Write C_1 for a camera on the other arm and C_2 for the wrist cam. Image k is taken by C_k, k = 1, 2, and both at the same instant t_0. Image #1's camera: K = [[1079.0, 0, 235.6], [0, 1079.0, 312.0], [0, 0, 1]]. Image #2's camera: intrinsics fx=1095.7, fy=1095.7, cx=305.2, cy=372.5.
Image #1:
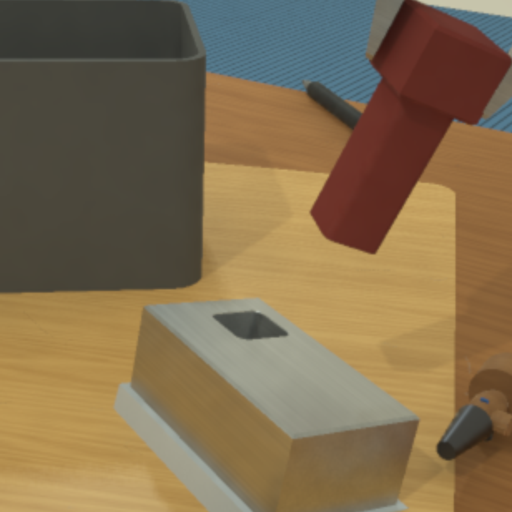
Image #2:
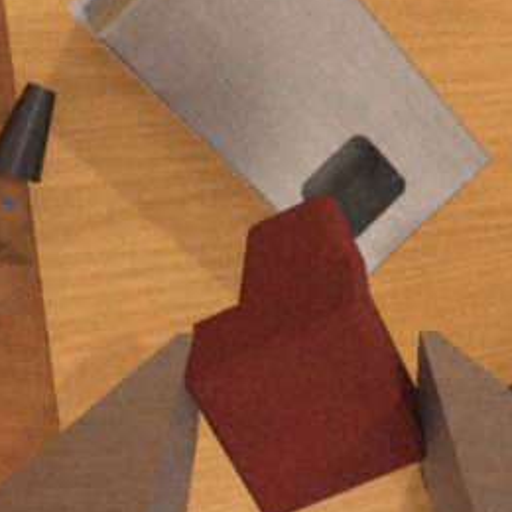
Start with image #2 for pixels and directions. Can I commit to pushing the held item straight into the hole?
Not yet. Tilt the held item's rear end 15 degrees to the right and 3 degrees toward the bottom of the picture, pivoting on its tip. Turn it 16 degrees anticlockwise, as seen from its rear end. Move the held item 18.5 mm to the right and 2.2 mm toward the bottom of the picture. Then push it straight in.
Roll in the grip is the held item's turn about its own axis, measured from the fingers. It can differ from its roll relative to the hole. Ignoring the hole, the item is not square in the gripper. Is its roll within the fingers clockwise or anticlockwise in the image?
Anticlockwise
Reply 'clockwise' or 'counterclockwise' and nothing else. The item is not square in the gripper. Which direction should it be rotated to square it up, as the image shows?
clockwise
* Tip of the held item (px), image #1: [342, 232]
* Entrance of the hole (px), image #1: [250, 324]
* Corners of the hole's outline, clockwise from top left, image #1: [209, 313], [259, 310], [292, 335], [241, 340]
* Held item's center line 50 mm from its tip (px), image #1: [441, 56]
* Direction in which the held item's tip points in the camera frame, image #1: [-0.42, 0.80, 0.43]
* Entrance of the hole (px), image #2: [354, 189]
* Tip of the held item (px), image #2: [306, 251]
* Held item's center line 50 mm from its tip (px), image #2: [308, 392]
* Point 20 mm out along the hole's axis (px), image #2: [388, 226]
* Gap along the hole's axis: 31.5 mm
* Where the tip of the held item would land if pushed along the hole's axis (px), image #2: [262, 187]
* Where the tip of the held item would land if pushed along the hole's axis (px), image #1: [316, 343]
